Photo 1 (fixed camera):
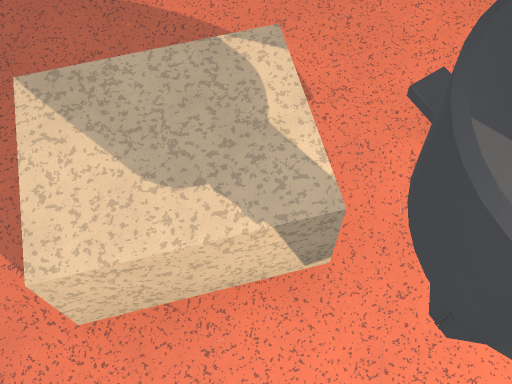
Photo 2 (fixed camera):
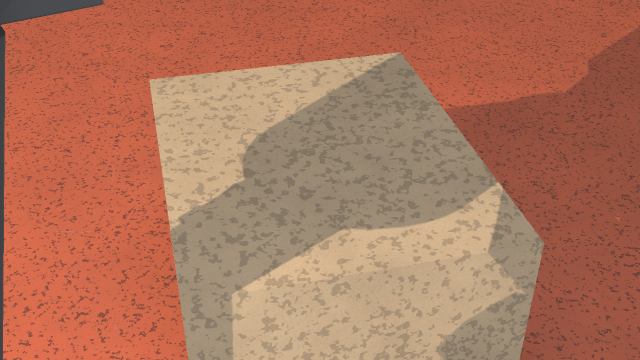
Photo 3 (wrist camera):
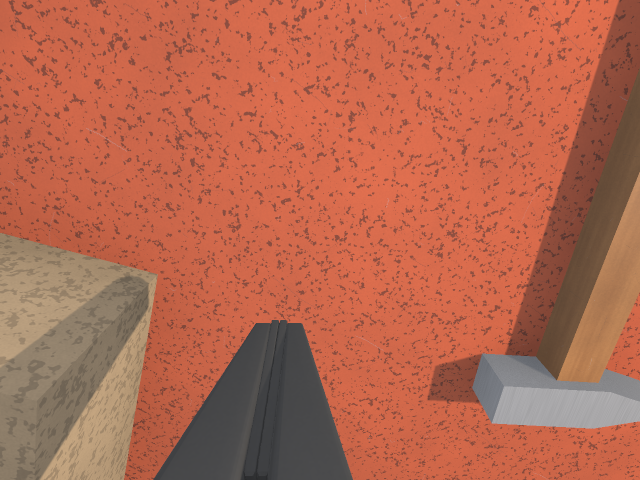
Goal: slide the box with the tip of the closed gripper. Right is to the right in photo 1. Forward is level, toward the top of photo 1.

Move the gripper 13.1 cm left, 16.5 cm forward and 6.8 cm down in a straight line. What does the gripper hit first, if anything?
The box
